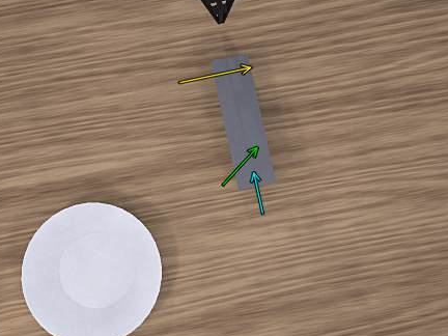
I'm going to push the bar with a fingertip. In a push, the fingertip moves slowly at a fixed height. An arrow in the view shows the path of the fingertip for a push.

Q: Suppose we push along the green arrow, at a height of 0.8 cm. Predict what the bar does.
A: It slides, and turns counterclockwise by about 25° (seen from above).
